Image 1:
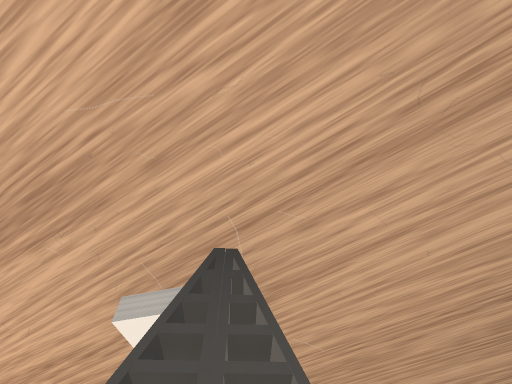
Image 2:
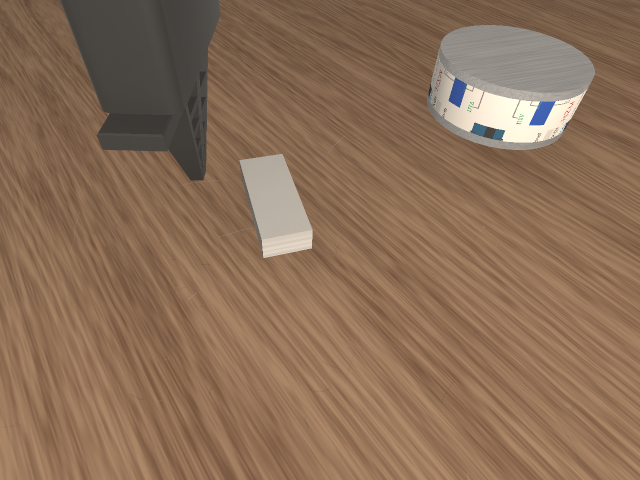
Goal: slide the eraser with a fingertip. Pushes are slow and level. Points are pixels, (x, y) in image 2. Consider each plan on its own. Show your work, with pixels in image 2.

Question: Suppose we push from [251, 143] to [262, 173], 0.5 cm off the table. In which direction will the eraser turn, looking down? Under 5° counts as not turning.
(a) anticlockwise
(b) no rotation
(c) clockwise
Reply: Center of mass: [273, 201]
The line of the push goes through the center of mass.
That leaves almost no lever to turn it.
Answer: b

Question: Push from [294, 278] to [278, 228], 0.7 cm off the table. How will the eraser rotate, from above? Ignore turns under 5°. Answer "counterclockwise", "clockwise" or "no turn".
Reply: Center of mass: [273, 201]
Looking along the push, its line passes 0.2 cm left of the center of mass.
That leaves almost no lever to turn it.
Answer: no turn

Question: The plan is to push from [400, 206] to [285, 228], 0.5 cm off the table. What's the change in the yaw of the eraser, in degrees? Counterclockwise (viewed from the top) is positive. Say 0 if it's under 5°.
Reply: Center of mass: [273, 201]
Looking along the push, its line passes 1.7 cm left of the center of mass.
Pushing on the left turns it clockwise.
Answer: -23
